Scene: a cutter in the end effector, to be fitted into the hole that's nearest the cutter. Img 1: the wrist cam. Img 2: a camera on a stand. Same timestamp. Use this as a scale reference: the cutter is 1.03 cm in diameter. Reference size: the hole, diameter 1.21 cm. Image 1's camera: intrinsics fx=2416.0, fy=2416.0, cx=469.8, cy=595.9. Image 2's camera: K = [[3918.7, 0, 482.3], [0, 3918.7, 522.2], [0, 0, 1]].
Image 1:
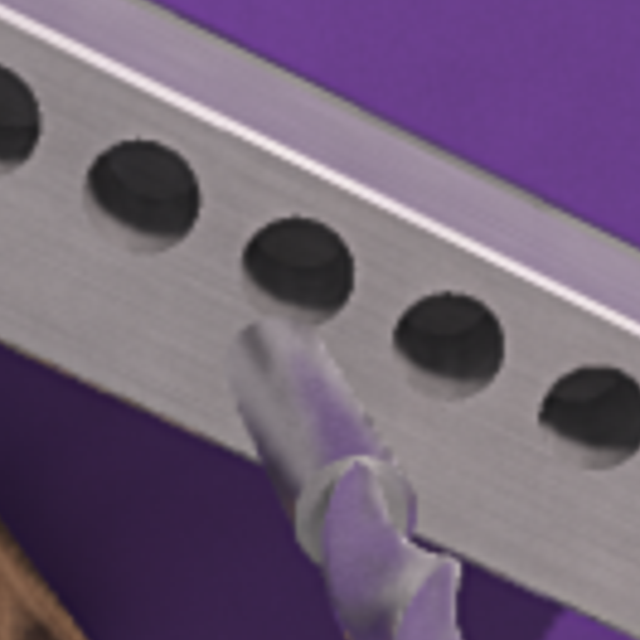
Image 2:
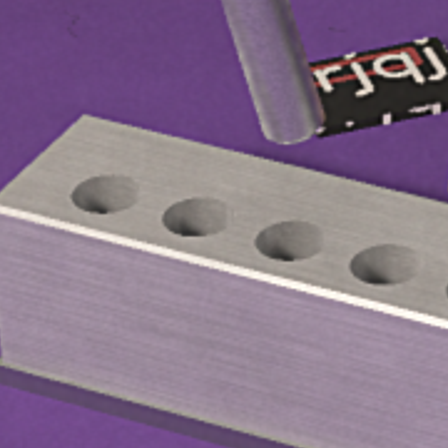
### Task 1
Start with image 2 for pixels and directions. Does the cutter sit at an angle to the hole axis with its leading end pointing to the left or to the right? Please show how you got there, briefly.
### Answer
Leading end at (295, 129)
20 mm back along its center line: (263, 25)
If it were straight, that would be at (287, 21)
The difference has a component of 24.8 px to the left
At about 6.29 px/mm, that's 24.8 / 6.29 = 3.9 mm
Its tail end leans asin(3.9 / 20) = 11° that way, so its leading end points to the right
So: Right
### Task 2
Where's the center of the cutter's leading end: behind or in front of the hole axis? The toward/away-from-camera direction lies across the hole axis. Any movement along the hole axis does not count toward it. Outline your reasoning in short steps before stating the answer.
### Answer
Image 2: leading end at (295, 129), hole at (291, 240)
Image 1: leading end at (274, 364), hole at (297, 273)
Let g be the gap along the axis, d the offset away from image 2's camera, and s the offset to the right in image 2
s ≈ 2.1 mm
In image 2 it looks 17.9 mm out along the axis: 0.84 g + 0.54 d = 17.9
In image 1 it looks 9.1 mm out along the axis: 0.27 g + 0.94 d + 0.19 s = 9.1
Solving: g = 18.8 mm, d = 3.8 mm
So: Behind
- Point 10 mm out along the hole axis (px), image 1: (294, 300)
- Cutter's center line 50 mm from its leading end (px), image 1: (376, 551)
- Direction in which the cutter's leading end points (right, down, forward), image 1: [-0.23, -0.38, 0.89]
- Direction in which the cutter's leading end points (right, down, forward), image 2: [0.23, 0.77, 0.59]
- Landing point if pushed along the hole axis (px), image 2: (303, 227)
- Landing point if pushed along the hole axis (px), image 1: (280, 309)
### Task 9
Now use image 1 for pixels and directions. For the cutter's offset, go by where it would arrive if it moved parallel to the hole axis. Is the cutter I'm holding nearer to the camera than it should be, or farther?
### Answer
It's farther than it should be.
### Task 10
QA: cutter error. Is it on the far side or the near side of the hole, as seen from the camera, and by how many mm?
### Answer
Far side, 4.1 mm
